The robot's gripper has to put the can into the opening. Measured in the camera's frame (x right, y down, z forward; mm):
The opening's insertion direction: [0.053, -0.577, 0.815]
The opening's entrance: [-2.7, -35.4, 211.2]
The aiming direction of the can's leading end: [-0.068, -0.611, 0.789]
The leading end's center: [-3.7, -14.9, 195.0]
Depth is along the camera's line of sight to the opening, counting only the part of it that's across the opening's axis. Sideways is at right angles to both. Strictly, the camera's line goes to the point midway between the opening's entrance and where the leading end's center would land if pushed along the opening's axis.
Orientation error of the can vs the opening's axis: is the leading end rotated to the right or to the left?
Left

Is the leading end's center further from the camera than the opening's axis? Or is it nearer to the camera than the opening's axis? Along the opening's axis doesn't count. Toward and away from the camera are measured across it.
Further

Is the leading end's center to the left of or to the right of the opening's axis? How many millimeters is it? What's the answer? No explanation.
1.3 mm right

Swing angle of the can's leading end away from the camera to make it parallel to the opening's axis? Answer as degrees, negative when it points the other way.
2
